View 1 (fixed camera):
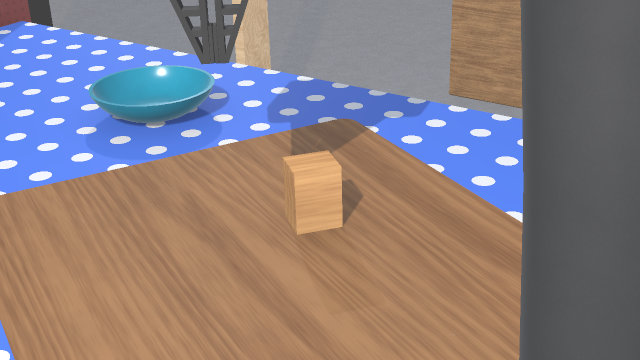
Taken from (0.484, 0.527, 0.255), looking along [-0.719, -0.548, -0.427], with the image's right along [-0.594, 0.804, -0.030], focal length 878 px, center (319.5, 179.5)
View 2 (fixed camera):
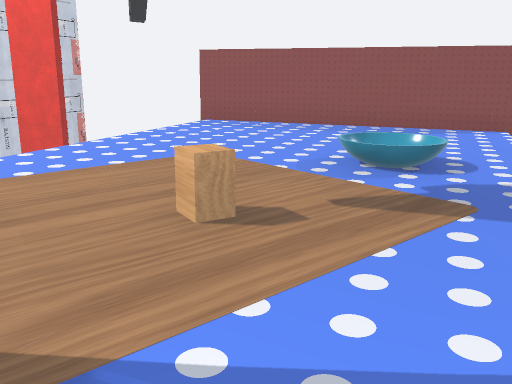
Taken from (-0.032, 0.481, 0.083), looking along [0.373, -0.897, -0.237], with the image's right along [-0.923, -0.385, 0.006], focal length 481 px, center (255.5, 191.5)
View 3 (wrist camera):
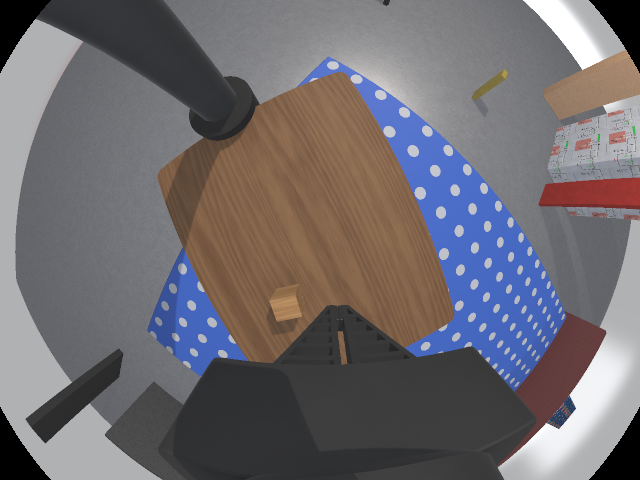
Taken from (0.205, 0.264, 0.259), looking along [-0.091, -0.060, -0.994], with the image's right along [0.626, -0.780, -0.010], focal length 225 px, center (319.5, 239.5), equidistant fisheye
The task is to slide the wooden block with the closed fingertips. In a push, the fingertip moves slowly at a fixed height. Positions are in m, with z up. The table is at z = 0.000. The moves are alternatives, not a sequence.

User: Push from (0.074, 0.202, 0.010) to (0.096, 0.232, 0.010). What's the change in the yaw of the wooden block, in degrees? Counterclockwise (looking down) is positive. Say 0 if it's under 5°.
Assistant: -17

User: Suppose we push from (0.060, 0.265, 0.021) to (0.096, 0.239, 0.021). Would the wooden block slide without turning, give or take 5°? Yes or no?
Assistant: Yes

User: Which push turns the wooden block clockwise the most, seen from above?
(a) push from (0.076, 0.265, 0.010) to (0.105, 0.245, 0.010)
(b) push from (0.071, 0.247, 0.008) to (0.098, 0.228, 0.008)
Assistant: (a)
